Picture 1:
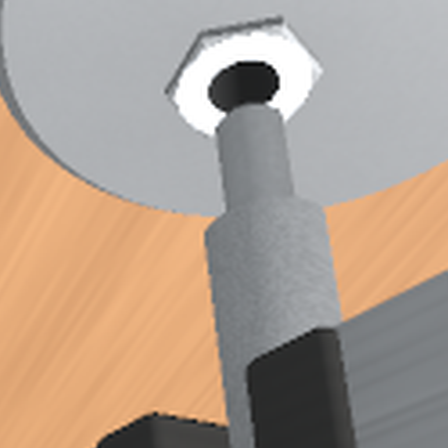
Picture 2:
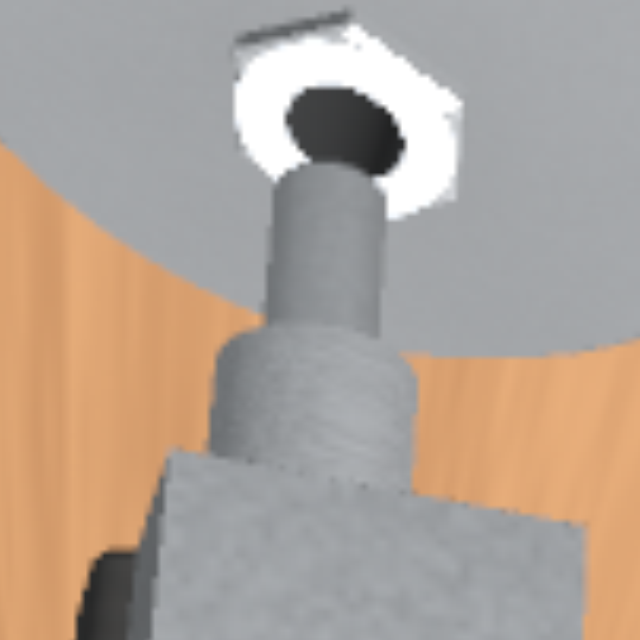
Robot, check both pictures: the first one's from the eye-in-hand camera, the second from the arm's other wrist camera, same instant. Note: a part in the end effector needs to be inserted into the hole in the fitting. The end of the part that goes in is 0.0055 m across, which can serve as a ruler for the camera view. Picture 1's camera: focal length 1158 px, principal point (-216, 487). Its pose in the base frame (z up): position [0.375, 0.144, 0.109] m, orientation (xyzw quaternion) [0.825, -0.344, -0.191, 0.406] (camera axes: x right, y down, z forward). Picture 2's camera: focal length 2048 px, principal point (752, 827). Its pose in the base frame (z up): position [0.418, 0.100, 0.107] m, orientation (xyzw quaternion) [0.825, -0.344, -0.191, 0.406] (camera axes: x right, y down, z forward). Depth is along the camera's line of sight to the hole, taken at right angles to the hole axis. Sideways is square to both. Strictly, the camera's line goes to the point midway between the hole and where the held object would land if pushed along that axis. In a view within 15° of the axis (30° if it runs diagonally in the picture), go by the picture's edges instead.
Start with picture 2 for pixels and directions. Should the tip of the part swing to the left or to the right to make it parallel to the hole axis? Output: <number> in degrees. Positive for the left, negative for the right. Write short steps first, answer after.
Tip at (332, 182)
10 mm back along its center line: (318, 358)
If it were straight, that would be at (281, 329)
The difference has a component of 44.5 px to the right
At about 21.87 px/mm, that's 44.5 / 21.87 = 2.0 mm
Its tail end leans asin(2.0 / 10) = 12° that way, so its tip points to the left
Final answer: -12
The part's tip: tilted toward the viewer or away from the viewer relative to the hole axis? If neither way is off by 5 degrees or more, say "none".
toward
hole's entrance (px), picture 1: (243, 87)
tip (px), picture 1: (247, 116)
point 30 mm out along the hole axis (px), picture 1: (268, 360)
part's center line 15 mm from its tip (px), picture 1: (269, 270)
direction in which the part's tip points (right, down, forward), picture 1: [0.00, -0.95, 0.31]
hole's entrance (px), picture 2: (345, 133)
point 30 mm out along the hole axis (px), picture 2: (182, 606)
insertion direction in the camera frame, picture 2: [0.13, -0.86, 0.50]
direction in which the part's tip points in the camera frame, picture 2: [0.00, -0.95, 0.31]
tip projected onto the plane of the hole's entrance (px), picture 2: (348, 134)
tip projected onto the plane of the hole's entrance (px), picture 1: (244, 88)
